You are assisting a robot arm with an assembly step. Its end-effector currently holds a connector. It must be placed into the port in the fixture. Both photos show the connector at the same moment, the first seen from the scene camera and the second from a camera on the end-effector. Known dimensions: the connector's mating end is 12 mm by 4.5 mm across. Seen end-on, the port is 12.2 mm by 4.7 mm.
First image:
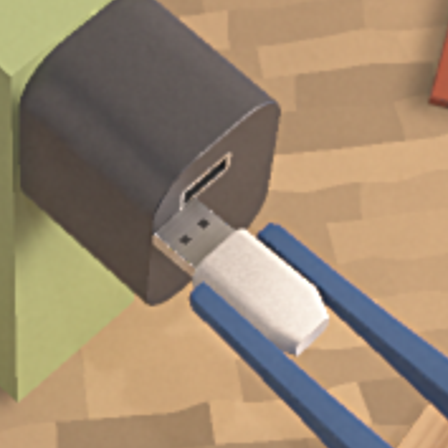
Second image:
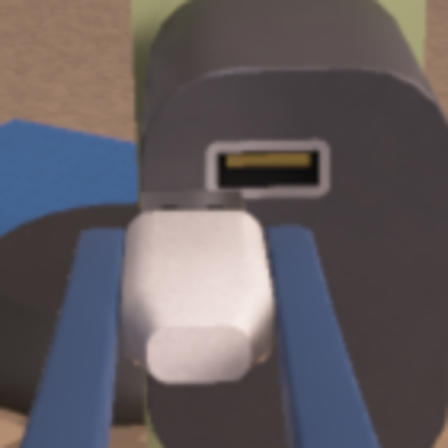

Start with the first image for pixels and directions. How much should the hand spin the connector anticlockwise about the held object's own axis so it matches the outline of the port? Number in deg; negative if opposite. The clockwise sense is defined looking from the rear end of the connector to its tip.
1
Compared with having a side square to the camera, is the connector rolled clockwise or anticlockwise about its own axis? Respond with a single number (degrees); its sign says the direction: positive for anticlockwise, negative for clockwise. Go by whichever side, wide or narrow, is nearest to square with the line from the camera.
-24
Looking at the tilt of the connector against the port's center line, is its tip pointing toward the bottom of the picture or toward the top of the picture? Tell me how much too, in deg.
down, 1 deg
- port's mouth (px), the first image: (205, 180)
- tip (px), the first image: (173, 220)
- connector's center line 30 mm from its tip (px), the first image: (283, 312)
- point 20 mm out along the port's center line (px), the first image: (277, 243)
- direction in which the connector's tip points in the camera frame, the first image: [-0.71, -0.60, 0.36]
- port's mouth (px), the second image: (268, 169)
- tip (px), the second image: (191, 208)
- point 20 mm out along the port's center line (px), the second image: (278, 238)
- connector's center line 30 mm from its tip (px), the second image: (197, 318)
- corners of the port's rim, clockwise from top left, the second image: (215, 151), (320, 149), (320, 186), (216, 189)
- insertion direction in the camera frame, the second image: [0.02, -0.27, 0.96]
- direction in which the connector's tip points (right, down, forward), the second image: [0.00, -0.25, 0.97]
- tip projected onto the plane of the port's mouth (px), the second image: (191, 207)
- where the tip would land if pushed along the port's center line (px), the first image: (172, 219)
